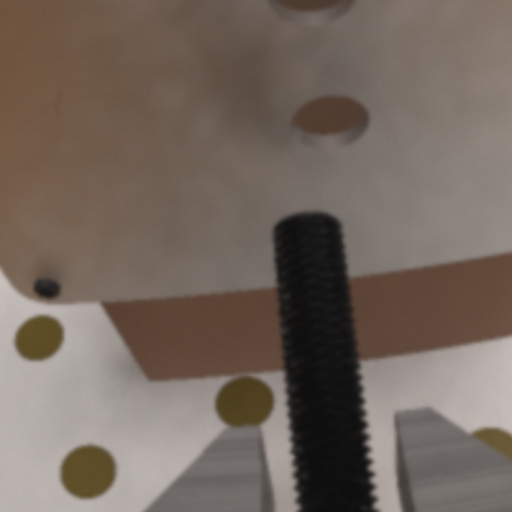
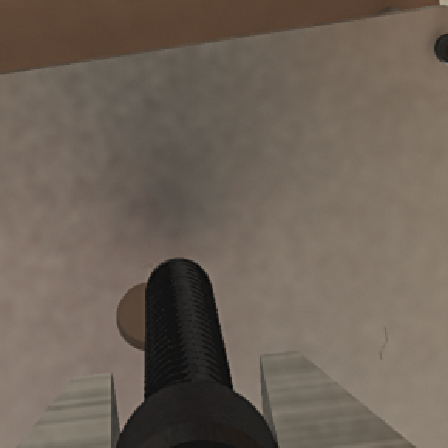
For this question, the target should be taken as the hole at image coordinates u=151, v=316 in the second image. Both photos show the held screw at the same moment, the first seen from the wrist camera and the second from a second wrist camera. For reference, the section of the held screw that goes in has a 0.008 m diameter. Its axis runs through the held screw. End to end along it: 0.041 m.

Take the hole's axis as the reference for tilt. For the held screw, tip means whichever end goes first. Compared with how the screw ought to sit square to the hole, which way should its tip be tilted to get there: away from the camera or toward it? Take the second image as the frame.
Toward it

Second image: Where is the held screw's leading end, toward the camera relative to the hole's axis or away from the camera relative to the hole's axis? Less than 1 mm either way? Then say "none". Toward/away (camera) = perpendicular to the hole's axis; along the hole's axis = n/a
Toward

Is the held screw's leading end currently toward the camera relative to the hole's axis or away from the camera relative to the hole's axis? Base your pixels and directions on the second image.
Toward

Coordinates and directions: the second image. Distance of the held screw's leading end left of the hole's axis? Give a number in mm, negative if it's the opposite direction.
-4

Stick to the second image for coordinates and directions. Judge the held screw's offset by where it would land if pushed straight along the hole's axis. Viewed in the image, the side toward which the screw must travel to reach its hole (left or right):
Left
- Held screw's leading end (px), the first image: (307, 227)
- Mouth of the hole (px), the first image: (330, 123)
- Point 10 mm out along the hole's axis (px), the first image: (340, 193)
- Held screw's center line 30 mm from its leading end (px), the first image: (335, 493)
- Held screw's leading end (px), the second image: (178, 291)
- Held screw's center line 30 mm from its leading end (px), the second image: (192, 433)
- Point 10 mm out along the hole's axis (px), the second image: (152, 360)
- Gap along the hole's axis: 9 mm
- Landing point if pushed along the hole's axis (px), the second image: (175, 258)
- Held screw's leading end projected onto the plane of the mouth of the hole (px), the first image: (300, 166)

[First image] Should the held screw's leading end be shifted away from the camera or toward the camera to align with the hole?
Toward

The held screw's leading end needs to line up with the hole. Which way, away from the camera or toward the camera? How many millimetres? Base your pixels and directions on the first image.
Toward, 7 mm
